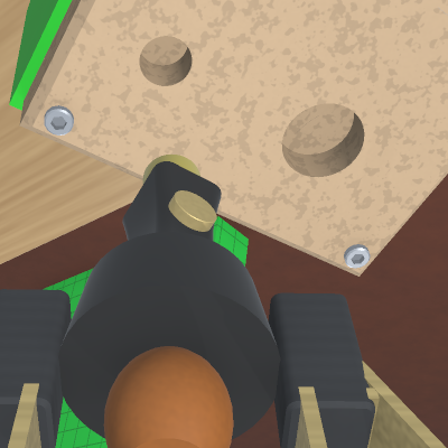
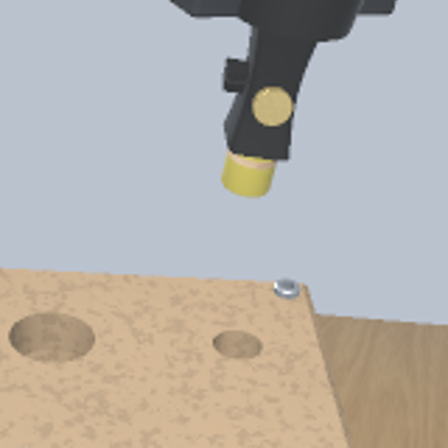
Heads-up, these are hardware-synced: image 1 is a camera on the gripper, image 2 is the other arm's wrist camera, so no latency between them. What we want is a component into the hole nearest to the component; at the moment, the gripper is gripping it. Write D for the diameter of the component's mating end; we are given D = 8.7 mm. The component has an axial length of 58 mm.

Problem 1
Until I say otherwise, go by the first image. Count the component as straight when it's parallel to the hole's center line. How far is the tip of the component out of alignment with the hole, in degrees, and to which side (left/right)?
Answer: 3 degrees, right

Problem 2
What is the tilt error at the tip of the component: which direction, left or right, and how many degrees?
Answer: Right, 3°

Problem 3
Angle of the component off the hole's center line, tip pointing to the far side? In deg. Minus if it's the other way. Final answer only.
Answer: +4

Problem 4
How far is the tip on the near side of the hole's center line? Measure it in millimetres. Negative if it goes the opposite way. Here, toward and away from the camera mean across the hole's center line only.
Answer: -5

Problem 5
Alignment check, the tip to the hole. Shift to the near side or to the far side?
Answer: near side
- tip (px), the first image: [171, 179]
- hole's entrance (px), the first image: [165, 61]
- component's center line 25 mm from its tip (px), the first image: [170, 273]
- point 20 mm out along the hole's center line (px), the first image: [172, 115]
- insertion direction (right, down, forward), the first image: [-0.07, -0.64, 0.76]
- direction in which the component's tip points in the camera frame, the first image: [0.00, -0.60, 0.80]
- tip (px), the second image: [245, 185]
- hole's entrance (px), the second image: [237, 344]
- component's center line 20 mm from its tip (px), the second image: [271, 80]
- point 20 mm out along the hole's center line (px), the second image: [251, 251]
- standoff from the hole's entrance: 30 mm
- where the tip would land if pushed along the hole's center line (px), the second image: [225, 329]
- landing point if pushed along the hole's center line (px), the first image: [161, 88]

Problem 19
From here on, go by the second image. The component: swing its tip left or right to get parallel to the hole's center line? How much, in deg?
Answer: 5° right

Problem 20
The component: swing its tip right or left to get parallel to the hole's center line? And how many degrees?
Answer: 5° right
